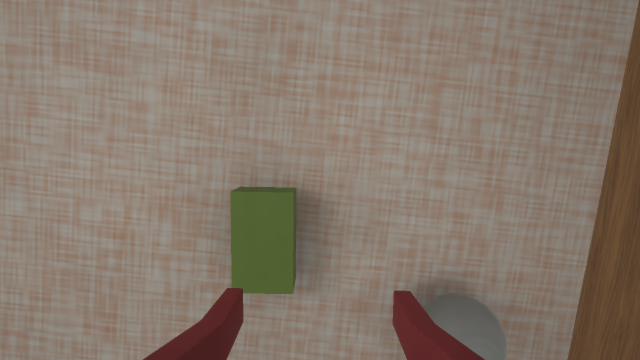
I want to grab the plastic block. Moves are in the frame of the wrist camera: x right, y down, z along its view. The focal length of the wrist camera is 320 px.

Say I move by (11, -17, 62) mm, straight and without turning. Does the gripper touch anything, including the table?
Yes
